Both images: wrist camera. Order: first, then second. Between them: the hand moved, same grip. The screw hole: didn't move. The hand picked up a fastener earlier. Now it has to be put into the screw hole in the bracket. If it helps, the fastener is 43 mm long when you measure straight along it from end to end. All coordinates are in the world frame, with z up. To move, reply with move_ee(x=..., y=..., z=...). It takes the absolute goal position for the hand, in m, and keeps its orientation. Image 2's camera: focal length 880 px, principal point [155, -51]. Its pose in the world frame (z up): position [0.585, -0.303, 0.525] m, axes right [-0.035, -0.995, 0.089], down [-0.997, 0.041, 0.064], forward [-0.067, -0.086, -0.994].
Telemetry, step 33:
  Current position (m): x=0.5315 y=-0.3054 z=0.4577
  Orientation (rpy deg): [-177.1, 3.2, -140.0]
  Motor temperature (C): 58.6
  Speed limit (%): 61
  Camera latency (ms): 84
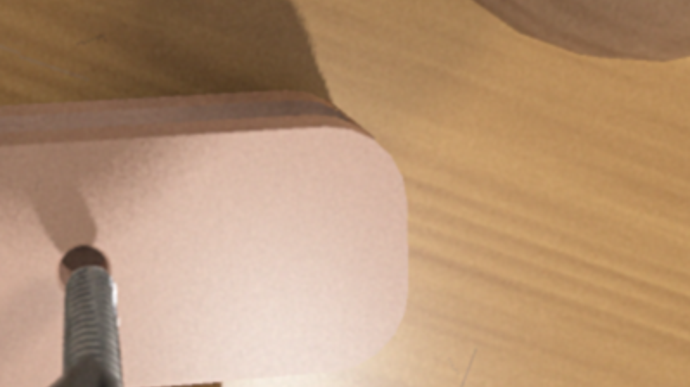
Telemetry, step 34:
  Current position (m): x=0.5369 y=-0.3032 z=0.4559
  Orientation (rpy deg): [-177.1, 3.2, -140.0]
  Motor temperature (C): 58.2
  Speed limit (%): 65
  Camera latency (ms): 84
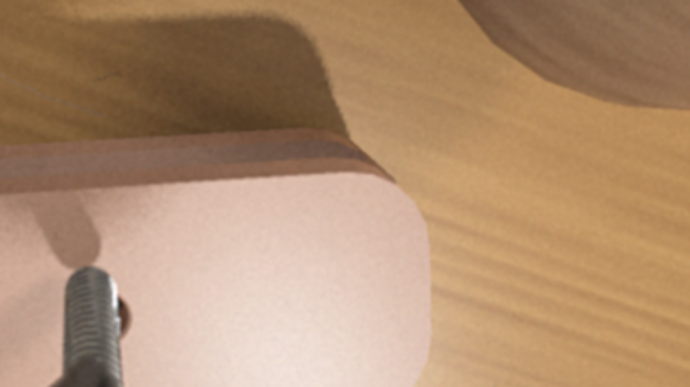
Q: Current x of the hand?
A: 0.5369 m
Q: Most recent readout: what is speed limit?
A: 65%
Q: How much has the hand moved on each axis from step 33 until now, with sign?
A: x=0.0054 y=0.0022 z=-0.0018
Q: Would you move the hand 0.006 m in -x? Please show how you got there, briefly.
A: Now at x=0.5369 y=-0.3032 z=0.4559
Move by x=-0.0060 y=0.0000 z=0.0000
x: 0.5369 - 0.0060 = 0.5309
y: -0.3032 + 0.0000 = -0.3032
z: 0.4559 + 0.0000 = 0.4559
Answer: move_ee(x=0.5309, y=-0.3032, z=0.4559)
